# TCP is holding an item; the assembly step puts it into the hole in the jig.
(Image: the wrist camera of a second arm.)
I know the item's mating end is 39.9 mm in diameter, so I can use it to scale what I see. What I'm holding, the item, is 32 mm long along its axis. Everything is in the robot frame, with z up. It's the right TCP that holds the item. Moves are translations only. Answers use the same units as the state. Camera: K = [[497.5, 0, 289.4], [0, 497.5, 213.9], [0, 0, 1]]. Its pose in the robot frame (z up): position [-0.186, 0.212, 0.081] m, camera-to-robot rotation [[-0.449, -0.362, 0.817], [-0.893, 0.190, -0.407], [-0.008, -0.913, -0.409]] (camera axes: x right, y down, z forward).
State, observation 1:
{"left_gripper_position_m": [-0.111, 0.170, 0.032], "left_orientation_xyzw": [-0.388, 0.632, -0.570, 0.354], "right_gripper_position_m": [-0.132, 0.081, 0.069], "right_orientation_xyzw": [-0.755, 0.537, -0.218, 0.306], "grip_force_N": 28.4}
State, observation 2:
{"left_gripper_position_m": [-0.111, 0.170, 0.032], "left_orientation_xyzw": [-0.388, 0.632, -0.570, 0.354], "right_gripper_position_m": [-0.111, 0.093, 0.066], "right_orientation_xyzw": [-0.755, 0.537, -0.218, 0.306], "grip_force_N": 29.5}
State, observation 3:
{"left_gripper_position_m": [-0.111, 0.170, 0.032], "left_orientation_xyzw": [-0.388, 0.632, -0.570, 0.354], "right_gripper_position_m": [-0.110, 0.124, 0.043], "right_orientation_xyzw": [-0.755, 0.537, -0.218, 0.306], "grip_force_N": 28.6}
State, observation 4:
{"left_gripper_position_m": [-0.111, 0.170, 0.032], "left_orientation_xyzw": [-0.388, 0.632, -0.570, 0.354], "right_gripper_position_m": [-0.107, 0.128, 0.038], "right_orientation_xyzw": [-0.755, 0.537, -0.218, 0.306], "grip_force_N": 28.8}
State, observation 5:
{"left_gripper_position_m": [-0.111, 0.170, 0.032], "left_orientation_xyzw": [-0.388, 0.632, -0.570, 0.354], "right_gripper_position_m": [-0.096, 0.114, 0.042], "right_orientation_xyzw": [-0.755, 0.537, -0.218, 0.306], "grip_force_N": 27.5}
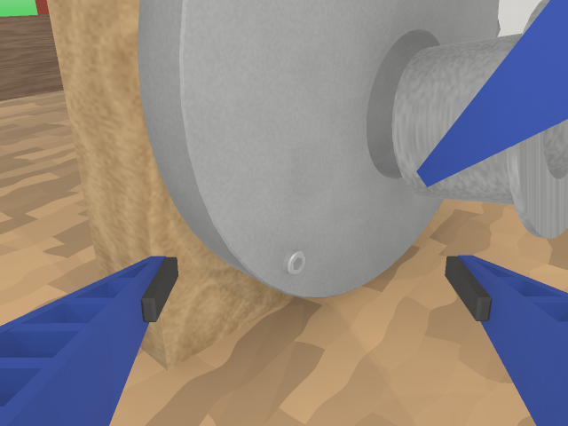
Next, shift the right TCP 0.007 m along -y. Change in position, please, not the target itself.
[0.000, -0.007, 0.000]
